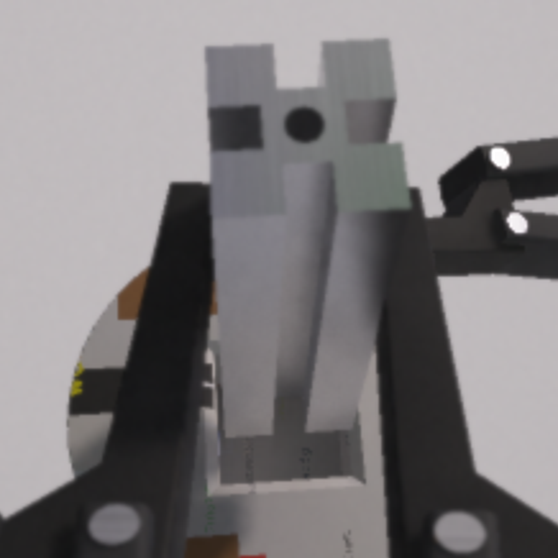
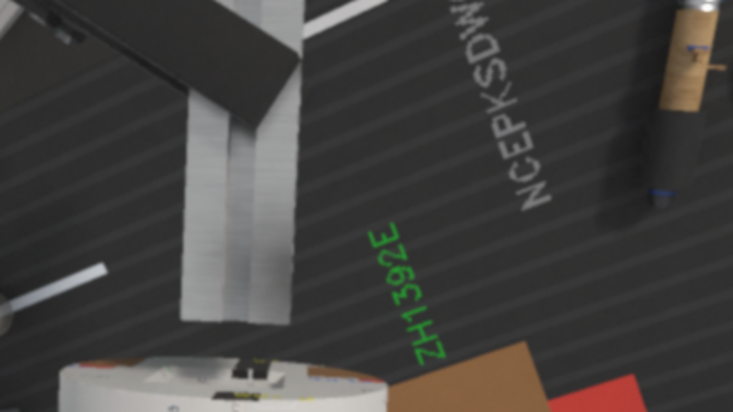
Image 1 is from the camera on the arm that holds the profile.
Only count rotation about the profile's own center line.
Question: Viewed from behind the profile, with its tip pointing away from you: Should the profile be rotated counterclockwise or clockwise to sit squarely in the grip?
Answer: clockwise
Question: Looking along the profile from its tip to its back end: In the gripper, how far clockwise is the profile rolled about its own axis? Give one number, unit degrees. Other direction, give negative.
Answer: +5
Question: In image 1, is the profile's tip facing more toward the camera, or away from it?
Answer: away
